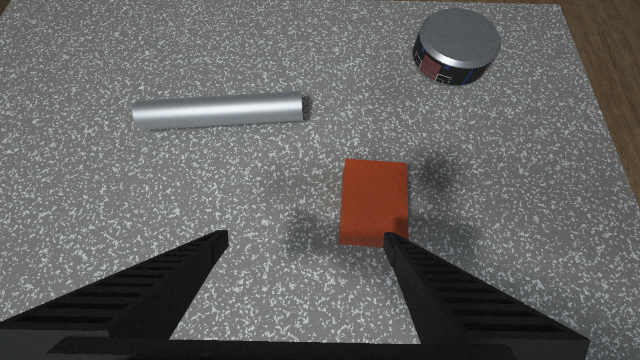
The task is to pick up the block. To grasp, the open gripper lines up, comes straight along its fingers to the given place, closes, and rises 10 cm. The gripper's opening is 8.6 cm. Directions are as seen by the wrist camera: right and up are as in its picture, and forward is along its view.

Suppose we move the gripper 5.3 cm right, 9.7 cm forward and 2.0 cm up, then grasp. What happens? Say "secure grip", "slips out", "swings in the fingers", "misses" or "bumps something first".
secure grip
